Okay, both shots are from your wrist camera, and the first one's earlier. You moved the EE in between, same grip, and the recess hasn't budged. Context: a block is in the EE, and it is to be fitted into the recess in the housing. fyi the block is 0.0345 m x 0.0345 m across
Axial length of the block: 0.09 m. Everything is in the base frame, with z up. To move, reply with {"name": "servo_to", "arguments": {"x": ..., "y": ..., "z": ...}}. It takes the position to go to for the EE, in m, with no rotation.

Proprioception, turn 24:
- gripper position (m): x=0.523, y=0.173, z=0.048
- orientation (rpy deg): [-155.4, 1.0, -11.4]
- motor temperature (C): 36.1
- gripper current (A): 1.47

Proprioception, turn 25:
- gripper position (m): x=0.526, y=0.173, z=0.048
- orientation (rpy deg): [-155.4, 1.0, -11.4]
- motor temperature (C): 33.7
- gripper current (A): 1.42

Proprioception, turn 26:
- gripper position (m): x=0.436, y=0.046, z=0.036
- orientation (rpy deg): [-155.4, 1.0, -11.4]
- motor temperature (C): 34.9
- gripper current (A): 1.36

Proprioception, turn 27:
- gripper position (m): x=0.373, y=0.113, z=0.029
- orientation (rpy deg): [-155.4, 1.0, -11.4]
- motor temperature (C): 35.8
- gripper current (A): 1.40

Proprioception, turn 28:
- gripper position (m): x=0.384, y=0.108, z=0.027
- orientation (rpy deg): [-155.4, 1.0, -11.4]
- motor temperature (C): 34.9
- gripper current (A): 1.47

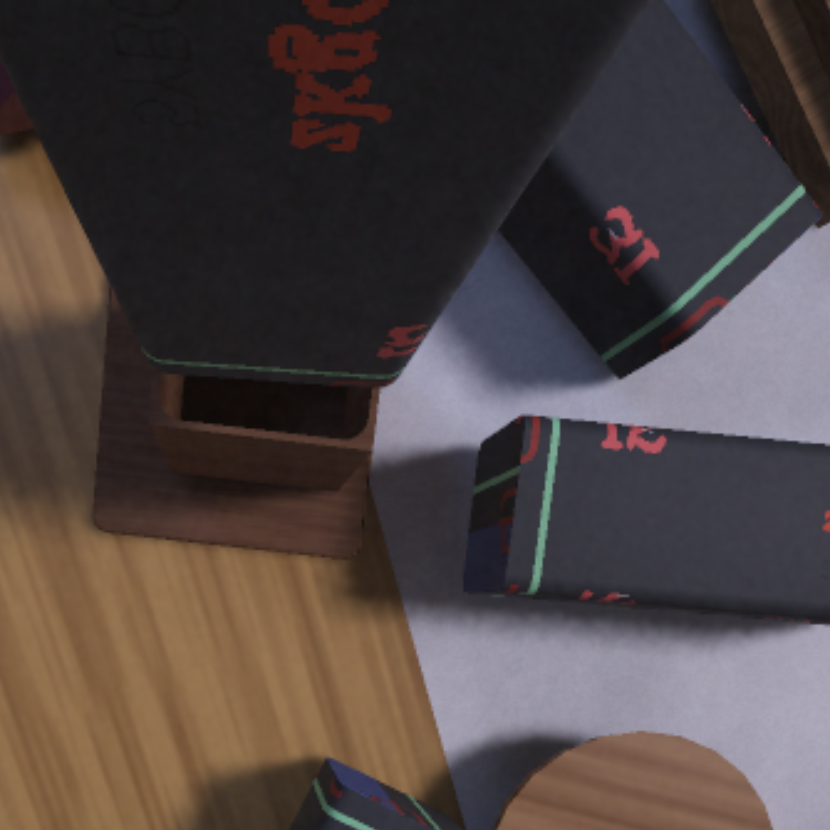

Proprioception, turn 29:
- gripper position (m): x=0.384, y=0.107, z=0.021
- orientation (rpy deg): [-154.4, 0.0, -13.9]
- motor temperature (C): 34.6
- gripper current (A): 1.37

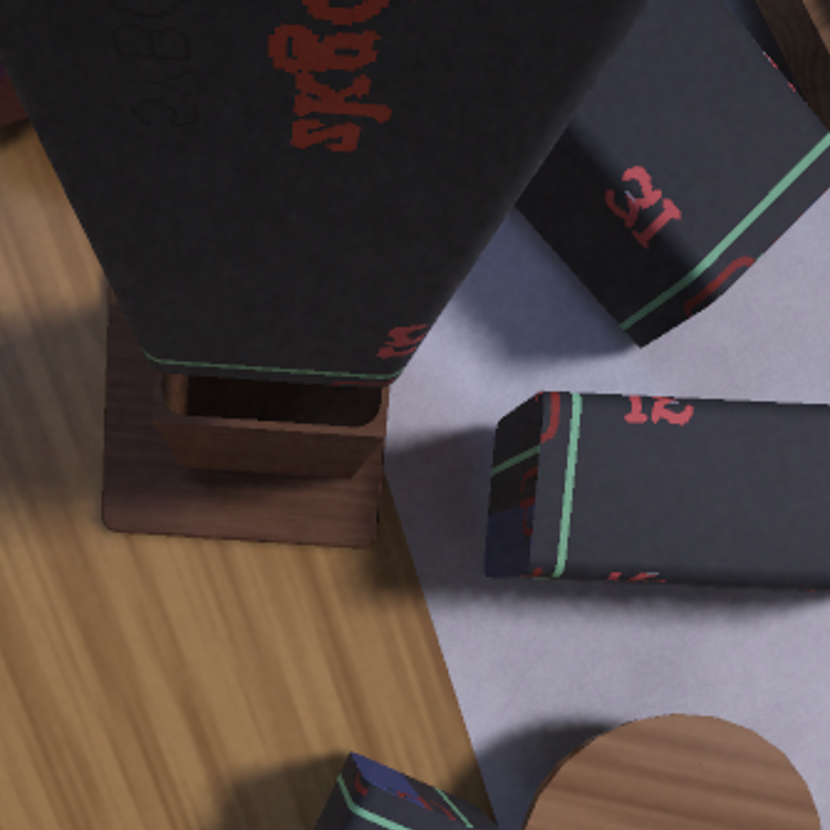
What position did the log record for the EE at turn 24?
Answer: x=0.523, y=0.173, z=0.048
